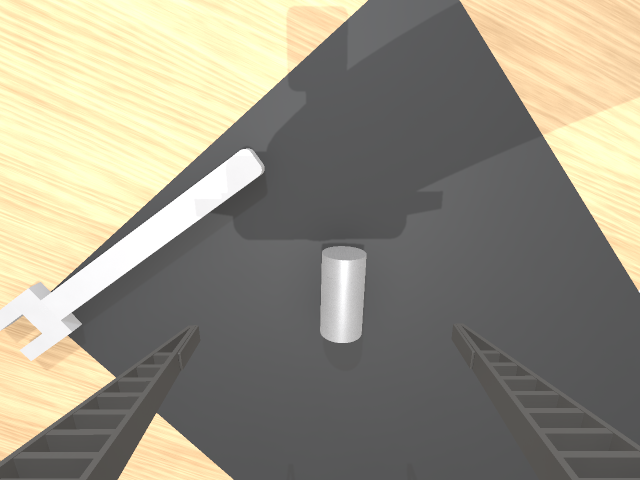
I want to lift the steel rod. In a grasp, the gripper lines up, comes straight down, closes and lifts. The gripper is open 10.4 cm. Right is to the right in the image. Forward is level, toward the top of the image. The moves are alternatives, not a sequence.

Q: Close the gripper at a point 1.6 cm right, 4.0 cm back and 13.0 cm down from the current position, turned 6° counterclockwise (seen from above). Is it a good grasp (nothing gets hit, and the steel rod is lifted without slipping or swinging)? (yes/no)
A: no

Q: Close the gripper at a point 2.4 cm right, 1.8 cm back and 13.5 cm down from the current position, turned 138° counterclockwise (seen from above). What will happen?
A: It slips out as the fingers close.

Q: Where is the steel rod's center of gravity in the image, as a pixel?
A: (342, 293)
